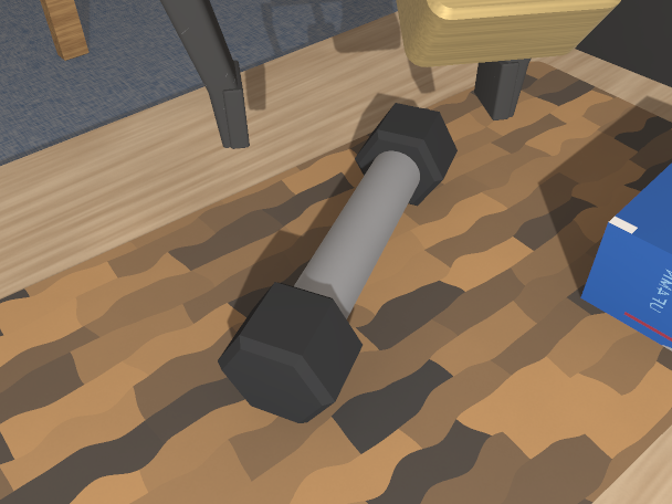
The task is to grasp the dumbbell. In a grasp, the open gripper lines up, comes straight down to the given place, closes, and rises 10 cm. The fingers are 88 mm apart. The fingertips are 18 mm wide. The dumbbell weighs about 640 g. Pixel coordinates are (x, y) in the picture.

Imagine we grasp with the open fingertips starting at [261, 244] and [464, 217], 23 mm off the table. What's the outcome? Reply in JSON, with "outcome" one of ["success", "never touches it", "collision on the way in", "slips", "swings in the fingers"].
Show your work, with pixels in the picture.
Way in: clear.
The fingers overlap it by 9 mm from their tips.
They meet a corner or a slope.
That's too steep for friction to hold.
Answer: {"outcome": "slips"}
